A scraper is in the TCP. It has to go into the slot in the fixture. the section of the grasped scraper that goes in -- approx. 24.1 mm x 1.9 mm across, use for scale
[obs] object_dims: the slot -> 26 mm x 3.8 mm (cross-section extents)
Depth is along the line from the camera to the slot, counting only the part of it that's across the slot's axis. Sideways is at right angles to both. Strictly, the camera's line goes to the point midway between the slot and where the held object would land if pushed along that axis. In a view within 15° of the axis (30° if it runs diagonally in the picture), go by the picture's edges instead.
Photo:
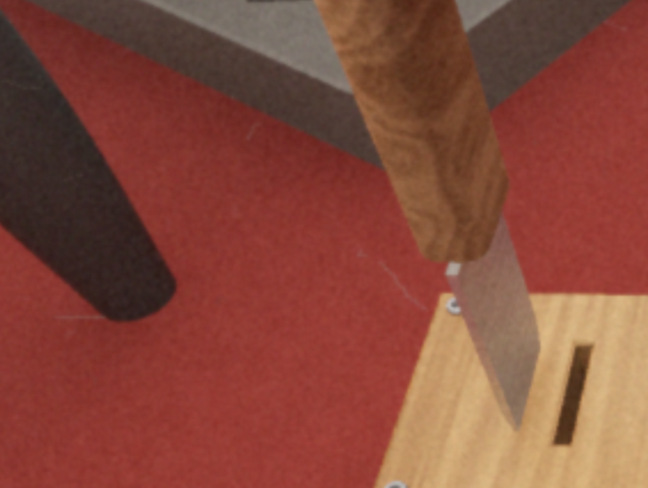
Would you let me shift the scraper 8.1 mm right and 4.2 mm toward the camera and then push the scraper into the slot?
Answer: Yes. It's already straight, so go ahead.
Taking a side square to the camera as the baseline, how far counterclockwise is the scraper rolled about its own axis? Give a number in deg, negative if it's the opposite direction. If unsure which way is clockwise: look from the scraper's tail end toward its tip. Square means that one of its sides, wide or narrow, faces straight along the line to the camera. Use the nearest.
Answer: -26
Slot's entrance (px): x=572, y=391
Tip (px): x=528, y=388
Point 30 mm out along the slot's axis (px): x=537, y=293
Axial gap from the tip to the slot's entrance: 0.8 mm
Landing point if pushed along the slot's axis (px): x=529, y=390
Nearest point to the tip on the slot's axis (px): x=571, y=389
